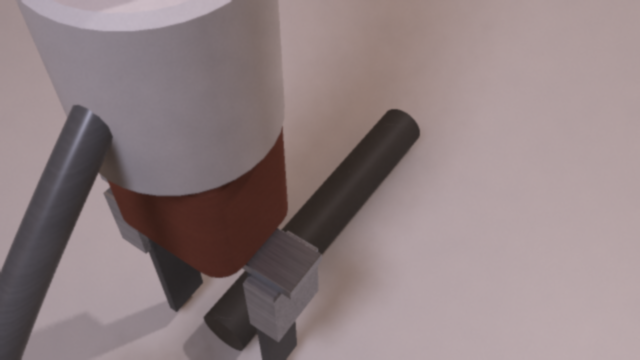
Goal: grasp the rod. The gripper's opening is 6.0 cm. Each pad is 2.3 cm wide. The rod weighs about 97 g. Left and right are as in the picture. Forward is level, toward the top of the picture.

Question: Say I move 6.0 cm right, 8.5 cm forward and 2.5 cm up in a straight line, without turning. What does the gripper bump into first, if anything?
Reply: Nothing
